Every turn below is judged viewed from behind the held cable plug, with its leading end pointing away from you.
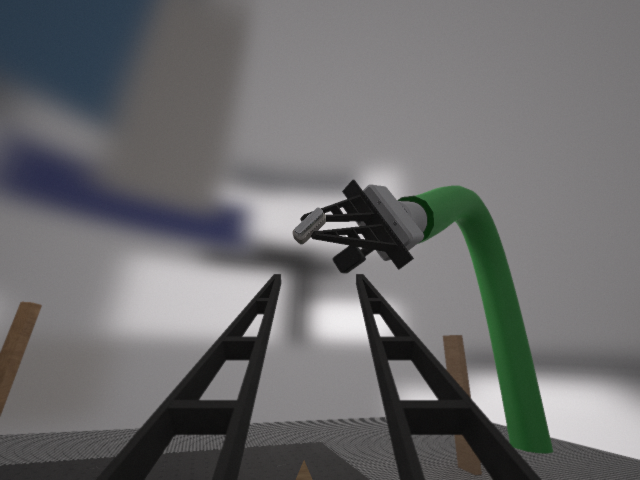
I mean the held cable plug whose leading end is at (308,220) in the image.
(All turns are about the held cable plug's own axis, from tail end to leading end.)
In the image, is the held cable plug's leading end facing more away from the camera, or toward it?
toward

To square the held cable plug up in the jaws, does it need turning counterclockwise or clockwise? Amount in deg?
counterclockwise, 16 degrees

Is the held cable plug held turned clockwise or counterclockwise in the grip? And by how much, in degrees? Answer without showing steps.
clockwise, 16 degrees
